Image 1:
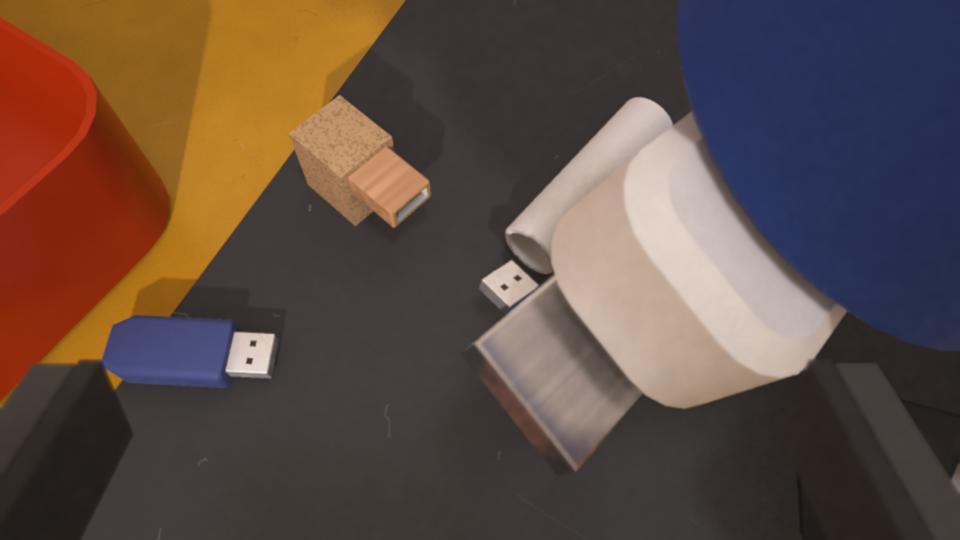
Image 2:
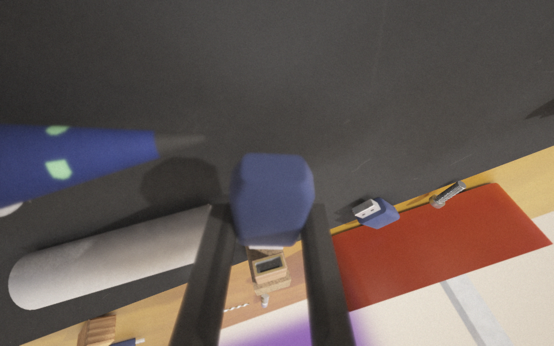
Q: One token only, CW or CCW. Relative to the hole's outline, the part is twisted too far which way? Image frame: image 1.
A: CW
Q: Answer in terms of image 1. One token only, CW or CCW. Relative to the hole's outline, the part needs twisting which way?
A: CCW
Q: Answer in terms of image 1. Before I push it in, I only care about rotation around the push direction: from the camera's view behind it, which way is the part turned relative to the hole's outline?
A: Clockwise
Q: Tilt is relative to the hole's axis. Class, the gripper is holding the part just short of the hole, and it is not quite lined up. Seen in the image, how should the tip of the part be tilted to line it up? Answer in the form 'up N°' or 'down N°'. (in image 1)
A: down 4°
